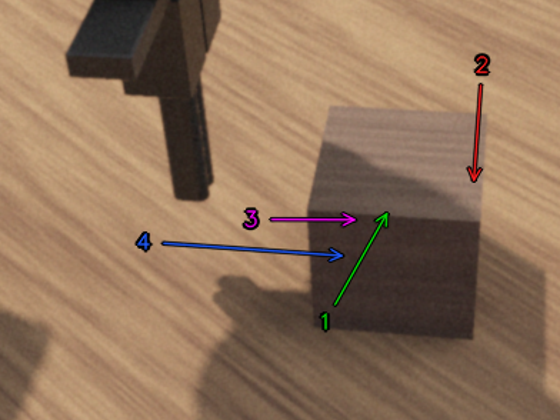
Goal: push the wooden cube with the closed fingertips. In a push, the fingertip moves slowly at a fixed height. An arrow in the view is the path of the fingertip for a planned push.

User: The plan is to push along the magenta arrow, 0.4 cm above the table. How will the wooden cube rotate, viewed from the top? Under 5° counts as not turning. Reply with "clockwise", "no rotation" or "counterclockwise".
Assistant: clockwise
